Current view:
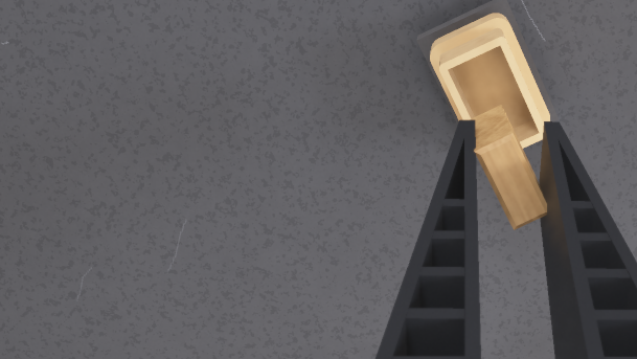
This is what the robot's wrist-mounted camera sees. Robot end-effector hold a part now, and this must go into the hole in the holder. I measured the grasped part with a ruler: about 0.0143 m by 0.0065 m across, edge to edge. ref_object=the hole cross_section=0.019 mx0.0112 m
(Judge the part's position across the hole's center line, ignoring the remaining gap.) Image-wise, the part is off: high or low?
Low

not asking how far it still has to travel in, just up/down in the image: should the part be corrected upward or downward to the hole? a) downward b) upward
b

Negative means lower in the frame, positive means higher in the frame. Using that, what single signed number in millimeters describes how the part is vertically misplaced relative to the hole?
-4.4 mm

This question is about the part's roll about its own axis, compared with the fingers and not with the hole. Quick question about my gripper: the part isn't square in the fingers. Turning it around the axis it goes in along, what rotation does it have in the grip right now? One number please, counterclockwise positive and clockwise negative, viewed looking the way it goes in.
27°

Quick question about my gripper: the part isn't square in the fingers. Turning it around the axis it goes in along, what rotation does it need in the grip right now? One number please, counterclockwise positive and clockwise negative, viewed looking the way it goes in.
-27°

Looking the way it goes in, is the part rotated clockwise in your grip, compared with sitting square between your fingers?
No
